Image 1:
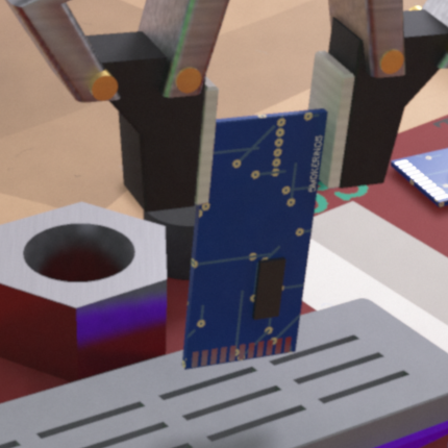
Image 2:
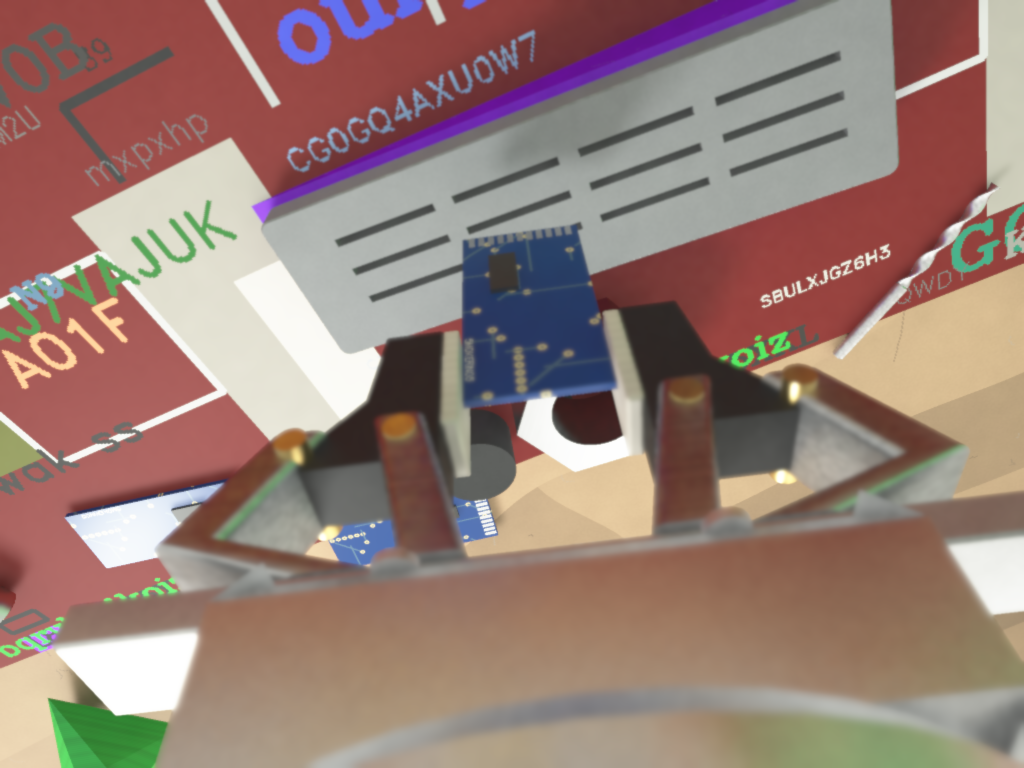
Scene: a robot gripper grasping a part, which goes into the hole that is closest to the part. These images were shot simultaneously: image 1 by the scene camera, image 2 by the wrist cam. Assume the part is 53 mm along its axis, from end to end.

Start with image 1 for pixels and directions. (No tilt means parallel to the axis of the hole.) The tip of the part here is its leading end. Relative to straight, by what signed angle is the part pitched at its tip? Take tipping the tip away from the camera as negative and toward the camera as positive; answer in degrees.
-2°
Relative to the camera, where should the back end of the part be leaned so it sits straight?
Away from the camera
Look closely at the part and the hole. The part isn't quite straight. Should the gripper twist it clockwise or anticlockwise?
anticlockwise
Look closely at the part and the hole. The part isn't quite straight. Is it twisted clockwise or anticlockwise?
clockwise
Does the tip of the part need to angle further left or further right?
Further left
